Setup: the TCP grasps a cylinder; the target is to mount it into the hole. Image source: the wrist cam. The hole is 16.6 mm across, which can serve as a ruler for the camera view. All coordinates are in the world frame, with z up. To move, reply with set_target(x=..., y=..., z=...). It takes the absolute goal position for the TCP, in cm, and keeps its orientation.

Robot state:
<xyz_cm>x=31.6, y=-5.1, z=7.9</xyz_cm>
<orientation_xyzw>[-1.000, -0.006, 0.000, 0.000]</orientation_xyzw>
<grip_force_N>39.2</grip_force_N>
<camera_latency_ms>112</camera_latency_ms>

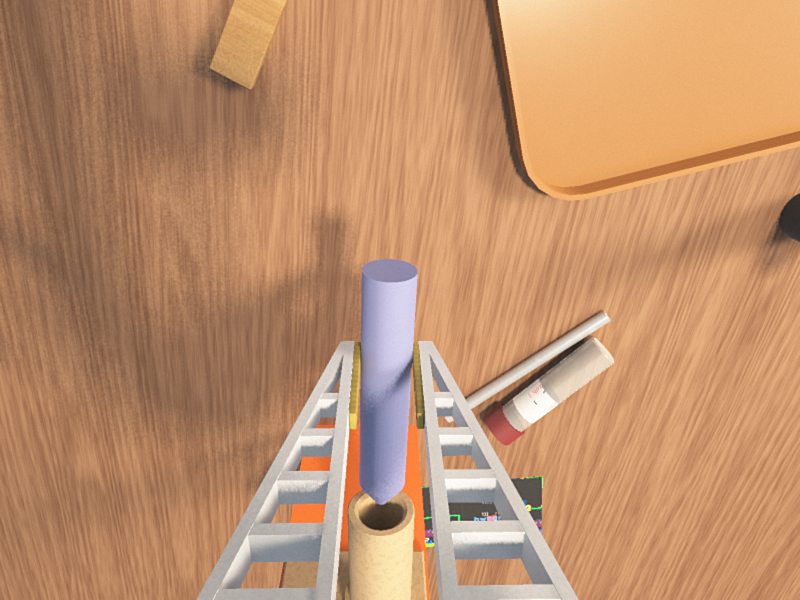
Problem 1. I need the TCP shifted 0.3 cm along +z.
set_target(x=31.6, y=-5.1, z=8.2)
